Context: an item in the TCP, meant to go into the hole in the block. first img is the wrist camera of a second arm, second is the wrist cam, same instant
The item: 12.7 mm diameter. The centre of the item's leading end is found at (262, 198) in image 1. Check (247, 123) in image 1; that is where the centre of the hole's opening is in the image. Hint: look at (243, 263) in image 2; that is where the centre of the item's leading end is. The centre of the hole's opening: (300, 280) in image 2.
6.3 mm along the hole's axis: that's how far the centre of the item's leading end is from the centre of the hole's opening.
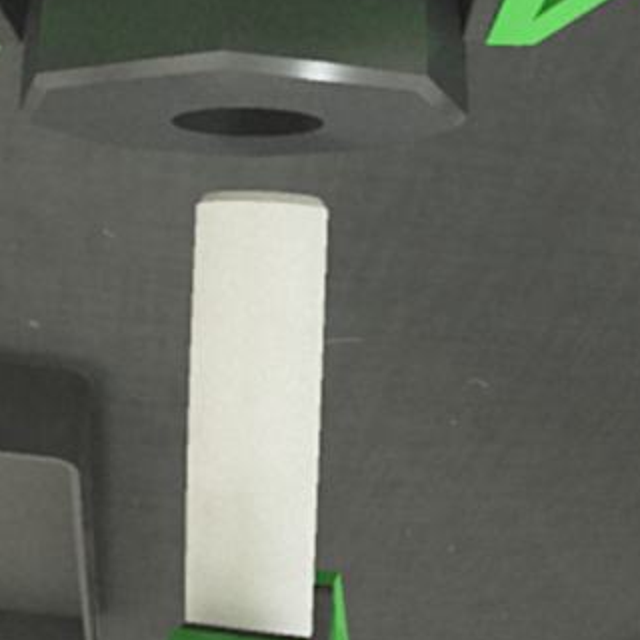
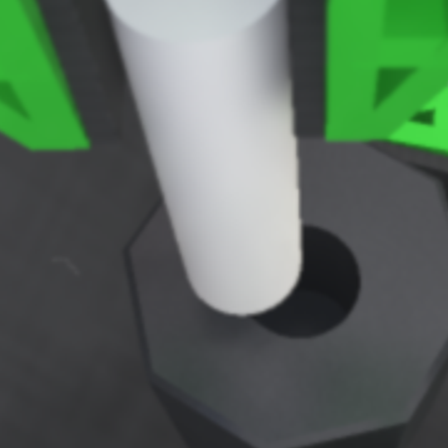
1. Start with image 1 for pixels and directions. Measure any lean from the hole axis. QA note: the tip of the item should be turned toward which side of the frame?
Left

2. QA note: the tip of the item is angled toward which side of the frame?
Right

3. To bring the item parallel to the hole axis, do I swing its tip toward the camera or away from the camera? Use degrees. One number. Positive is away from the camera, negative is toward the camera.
0.4

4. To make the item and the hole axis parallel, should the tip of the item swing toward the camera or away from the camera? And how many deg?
Away, 0.4°

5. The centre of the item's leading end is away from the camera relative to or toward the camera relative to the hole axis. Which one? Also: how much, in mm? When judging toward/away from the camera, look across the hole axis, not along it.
Away, 5.9 mm

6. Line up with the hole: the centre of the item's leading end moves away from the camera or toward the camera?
Toward

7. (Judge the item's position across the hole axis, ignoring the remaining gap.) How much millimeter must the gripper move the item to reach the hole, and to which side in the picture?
1.5 mm to the left

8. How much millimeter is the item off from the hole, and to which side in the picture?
1.5 mm to the right
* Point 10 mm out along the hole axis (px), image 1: (245, 231)
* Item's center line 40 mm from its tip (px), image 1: (249, 593)
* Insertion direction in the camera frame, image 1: [0.01, -0.99, 0.11]
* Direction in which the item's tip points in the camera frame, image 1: [0.04, -0.99, 0.10]
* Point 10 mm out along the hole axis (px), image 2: (298, 248)
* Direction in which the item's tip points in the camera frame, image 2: [0.02, 0.31, 0.95]
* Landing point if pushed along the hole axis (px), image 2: (247, 282)
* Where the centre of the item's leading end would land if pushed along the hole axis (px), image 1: (263, 135)
